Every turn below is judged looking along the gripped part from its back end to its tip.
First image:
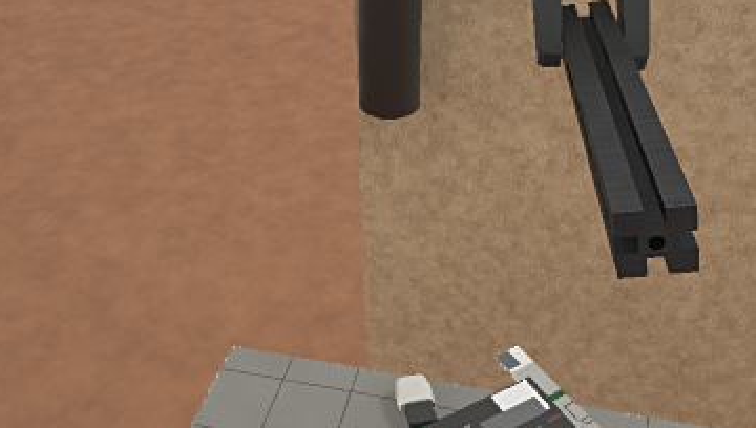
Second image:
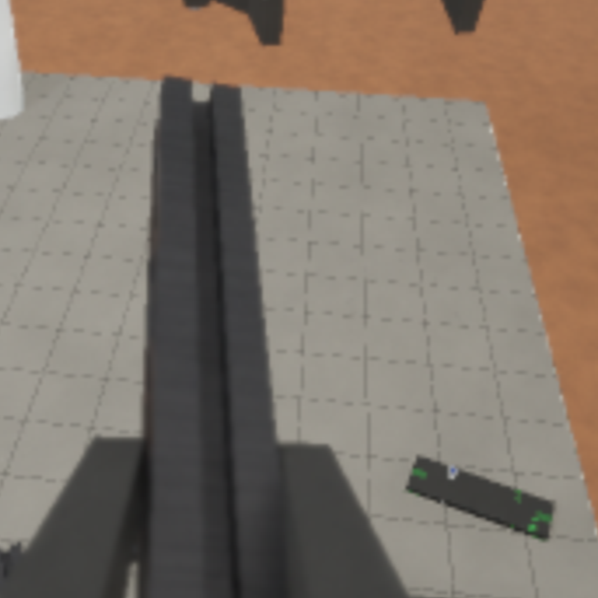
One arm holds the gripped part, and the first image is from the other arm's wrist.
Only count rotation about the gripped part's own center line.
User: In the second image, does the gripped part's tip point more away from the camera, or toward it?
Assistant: away

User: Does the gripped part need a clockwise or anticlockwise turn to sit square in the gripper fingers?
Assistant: anticlockwise
